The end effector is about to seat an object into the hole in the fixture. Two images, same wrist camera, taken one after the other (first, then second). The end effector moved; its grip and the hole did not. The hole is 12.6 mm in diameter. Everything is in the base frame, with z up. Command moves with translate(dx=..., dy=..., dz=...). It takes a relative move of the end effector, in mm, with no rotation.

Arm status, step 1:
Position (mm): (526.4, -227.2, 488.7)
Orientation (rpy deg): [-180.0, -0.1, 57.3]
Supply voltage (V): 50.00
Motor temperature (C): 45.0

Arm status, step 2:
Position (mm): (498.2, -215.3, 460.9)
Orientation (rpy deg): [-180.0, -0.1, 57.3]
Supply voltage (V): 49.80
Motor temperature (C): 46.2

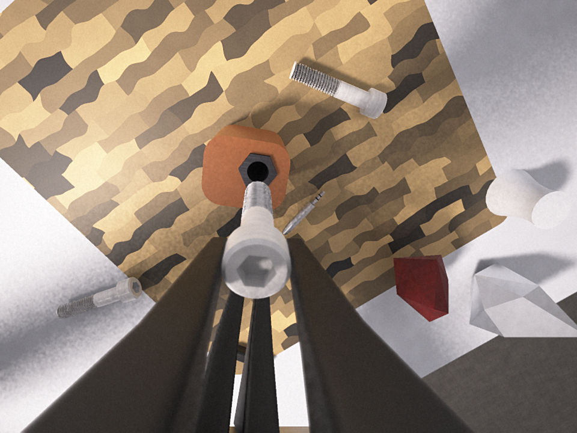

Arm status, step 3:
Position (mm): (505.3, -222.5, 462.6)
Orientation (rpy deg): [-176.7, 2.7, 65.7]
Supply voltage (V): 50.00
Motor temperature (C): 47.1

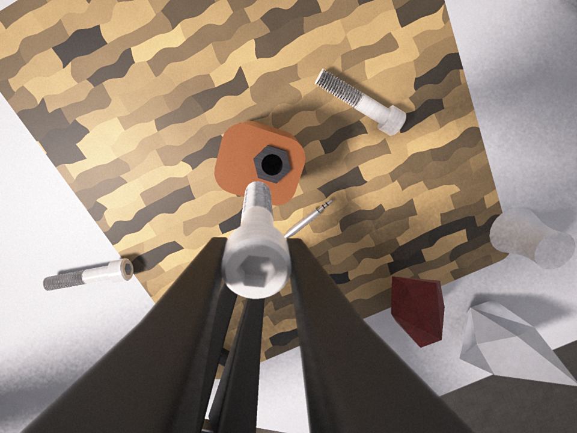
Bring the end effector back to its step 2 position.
translate(dx=-7.1, dy=7.2, dz=-1.7)
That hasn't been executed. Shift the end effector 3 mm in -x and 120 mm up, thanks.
translate(dx=-3.0, dy=0.0, dz=120.0)
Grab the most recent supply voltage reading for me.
50.00 V
